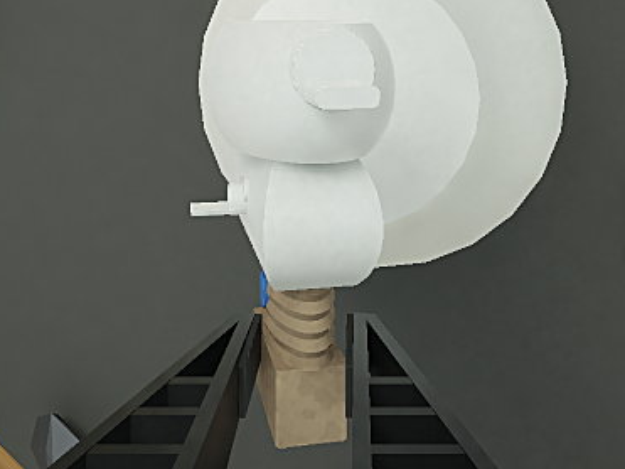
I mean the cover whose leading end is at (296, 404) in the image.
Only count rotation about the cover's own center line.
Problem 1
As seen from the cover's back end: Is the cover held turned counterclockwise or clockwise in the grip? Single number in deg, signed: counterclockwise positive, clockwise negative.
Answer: 13
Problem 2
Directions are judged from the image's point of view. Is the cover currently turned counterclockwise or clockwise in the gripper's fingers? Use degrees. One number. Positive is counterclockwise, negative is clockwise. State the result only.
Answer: 13
